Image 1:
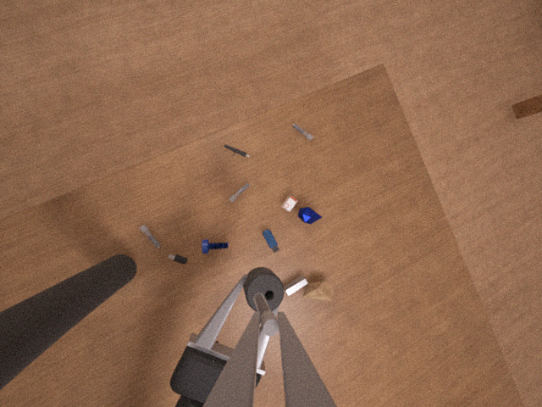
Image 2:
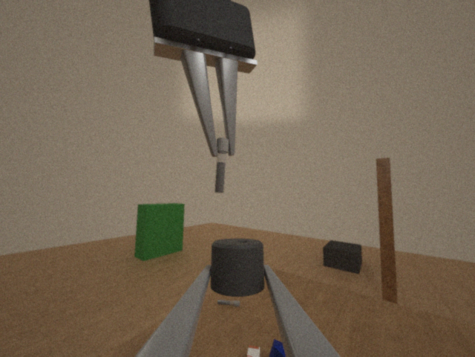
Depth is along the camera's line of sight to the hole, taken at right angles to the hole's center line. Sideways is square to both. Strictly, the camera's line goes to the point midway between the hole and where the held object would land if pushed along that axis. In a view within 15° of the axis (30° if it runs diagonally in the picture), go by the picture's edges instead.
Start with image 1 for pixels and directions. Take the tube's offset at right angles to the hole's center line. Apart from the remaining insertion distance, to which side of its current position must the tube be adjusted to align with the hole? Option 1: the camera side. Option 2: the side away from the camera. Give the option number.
2

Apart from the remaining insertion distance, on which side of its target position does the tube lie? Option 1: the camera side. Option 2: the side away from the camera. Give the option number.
1

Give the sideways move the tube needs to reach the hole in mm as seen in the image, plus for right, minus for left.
+11.2 mm

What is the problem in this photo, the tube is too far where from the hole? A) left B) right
A

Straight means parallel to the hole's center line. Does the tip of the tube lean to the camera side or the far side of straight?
It leans to the camera side, by 4.6°.

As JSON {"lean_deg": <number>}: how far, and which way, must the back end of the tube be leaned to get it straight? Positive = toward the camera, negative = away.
{"lean_deg": 4.6}

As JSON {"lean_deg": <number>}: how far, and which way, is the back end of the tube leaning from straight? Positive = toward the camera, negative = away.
{"lean_deg": -4.6}
